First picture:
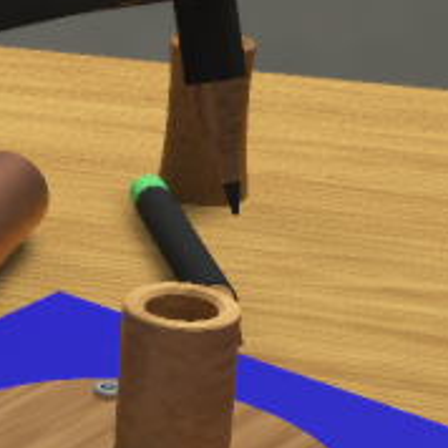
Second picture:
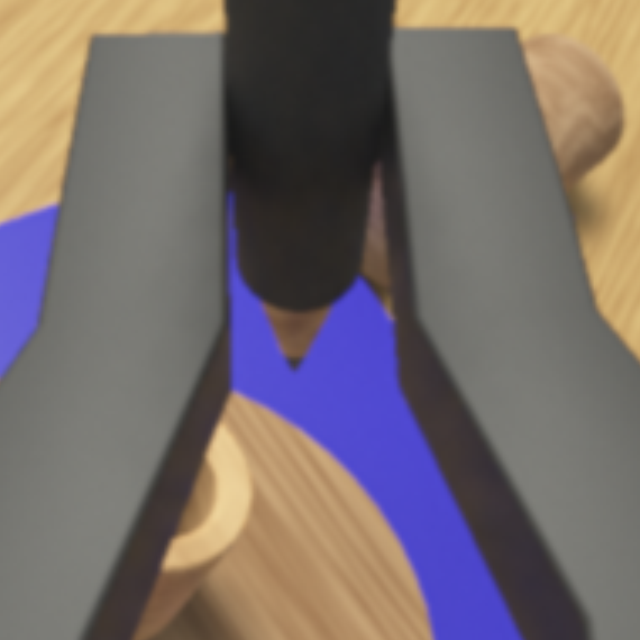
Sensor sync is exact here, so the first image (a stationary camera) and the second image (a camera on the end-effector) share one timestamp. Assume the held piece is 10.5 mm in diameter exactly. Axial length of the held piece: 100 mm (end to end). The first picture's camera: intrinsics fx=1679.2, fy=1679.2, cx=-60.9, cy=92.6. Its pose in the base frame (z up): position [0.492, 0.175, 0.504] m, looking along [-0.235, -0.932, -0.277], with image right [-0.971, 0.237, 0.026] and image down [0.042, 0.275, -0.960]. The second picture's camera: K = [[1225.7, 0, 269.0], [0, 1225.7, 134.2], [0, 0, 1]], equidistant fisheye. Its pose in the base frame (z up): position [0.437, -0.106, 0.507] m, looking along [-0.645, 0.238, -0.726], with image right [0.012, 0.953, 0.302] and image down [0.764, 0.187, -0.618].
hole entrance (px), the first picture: (181, 304)
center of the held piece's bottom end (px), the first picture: (235, 215)
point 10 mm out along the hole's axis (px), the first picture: (185, 251)
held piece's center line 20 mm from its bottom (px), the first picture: (218, 97)
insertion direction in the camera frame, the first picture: [-0.03, 0.96, 0.28]
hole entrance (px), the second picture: (161, 479)
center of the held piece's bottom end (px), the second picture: (294, 366)
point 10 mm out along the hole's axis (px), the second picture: (184, 441)
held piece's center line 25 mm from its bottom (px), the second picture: (299, 242)
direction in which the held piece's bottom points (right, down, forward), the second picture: [0.00, 0.56, 0.83]
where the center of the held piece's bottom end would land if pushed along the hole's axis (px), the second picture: (238, 448)
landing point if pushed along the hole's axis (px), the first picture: (227, 321)

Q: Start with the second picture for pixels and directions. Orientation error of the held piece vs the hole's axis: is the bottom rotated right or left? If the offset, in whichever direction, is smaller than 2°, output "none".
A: right

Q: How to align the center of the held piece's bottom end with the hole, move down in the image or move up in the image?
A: down

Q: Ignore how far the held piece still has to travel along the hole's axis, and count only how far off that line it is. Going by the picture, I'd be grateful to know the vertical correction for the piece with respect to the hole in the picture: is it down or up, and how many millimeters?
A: Down, 5.1 mm

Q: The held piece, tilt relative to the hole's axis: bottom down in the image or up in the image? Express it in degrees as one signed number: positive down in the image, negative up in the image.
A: -6

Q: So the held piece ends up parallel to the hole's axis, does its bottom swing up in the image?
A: no
